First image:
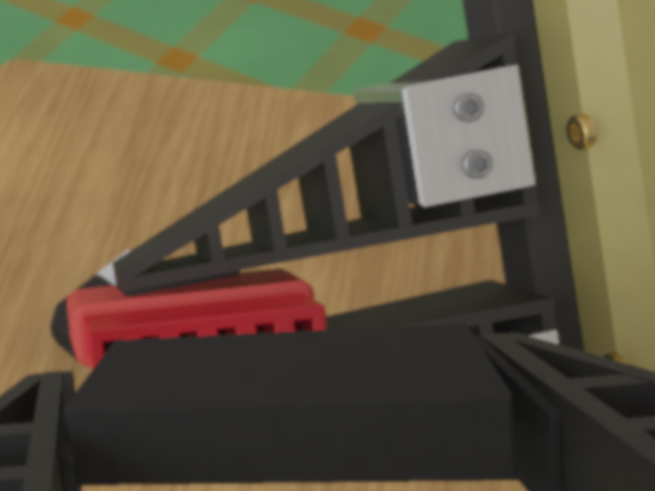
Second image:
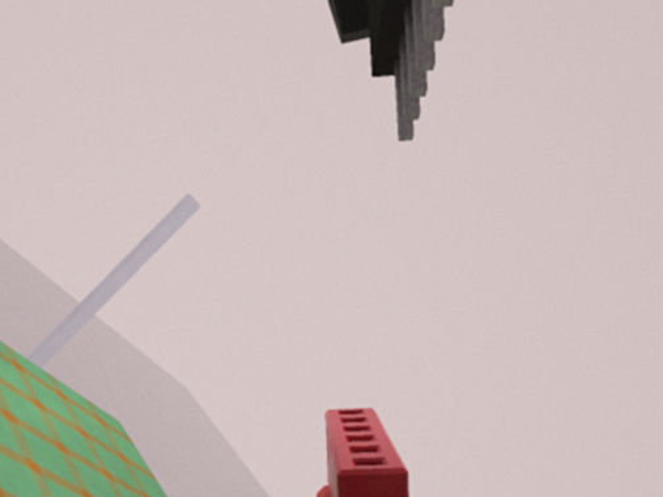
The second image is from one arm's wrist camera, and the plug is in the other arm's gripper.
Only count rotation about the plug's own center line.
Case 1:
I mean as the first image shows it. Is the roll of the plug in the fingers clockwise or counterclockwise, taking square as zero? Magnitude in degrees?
0°
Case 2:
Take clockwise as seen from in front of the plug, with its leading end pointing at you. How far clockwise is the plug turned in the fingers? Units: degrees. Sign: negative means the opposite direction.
0
